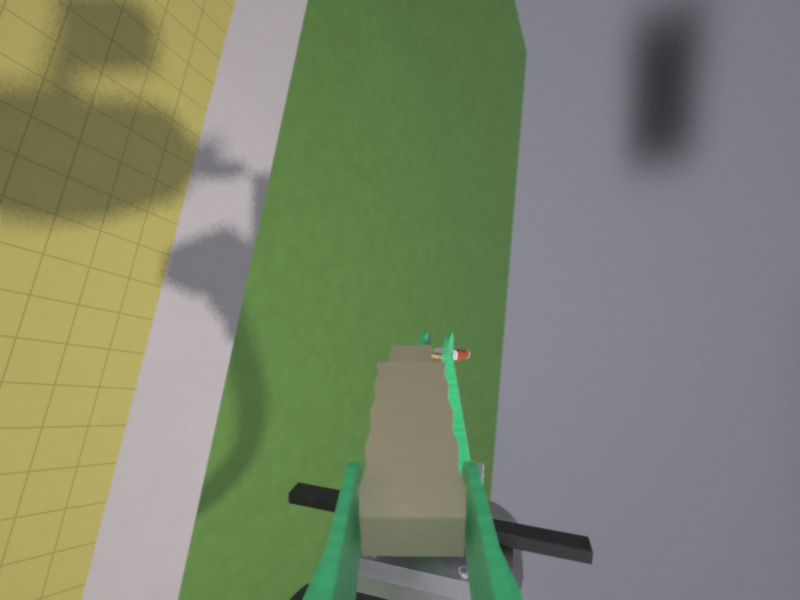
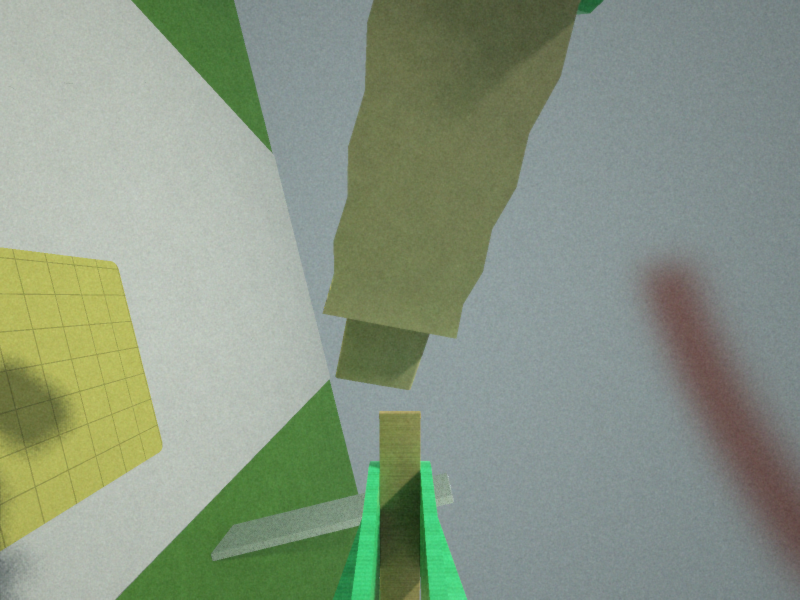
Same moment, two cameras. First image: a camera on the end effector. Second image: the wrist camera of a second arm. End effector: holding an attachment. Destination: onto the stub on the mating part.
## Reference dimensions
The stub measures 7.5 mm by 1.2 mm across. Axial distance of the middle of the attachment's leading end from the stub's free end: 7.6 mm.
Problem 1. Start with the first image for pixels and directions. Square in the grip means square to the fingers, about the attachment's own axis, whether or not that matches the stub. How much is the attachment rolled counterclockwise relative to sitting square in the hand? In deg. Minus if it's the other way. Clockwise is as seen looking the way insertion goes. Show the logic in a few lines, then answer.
Across its leading end, its midline runs from (391, 354) to (430, 354)
Square in the fingers, that would run from (391, 354) to (430, 354)
So it's rolled about 0°
So: 0
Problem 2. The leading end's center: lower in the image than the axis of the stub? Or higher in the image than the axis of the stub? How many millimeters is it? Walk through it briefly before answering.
Leading end at (411, 354), stub at (428, 355)
Gap along the axis ≈ 7.6 mm
Pushed straight on, it lands at (415, 353)
Its miss has a component of 1.8 px up in the image
Scale that way ≈ 2.84 px/mm
Offset = 1.8 / 2.84 = 0.6 mm
So: Higher, 0.6 mm
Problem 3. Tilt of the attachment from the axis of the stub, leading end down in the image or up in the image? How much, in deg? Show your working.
Leading end at (411, 354)
50 mm back along its center line: (411, 461)
If it were straight, that would be at (364, 355)
The difference has a component of 108.9 px down in the image
At about 4.62 px/mm, that's 108.9 / 4.62 = 23.6 mm
Its tail end leans asin(23.6 / 50) = 28° that way, so its leading end points up in the image
So: Up, 28°
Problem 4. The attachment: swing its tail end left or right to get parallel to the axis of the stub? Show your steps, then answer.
Leading end at (411, 354)
50 mm back along its center line: (411, 461)
If it were straight, that would be at (364, 355)
The difference has a component of 39.5 px right
At about 4.36 px/mm, that's 39.5 / 4.36 = 9.1 mm
Its tail end leans asin(9.1 / 50) = 10° that way, so its leading end points left
So: Left
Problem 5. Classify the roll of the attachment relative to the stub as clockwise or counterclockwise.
Counterclockwise
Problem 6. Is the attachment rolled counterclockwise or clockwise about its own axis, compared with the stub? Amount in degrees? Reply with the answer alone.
Counterclockwise, 3°
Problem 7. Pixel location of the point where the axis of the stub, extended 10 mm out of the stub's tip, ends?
(423, 356)
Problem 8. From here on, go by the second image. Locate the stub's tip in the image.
(400, 412)
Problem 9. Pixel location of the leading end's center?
(374, 371)
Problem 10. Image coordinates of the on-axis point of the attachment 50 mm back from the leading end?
(458, 55)
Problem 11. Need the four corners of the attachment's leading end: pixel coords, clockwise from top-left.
(340, 351), (409, 364), (410, 391), (334, 379)
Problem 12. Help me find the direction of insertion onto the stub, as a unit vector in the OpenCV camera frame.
[0.00, 0.99, 0.11]
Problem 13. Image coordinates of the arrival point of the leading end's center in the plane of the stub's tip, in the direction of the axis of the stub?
(374, 411)
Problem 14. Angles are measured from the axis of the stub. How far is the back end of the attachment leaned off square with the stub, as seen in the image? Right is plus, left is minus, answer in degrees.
12°
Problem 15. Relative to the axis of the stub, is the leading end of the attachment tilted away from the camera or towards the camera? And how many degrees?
Away, 28°
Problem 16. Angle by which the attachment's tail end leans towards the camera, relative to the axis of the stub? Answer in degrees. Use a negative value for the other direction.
+28
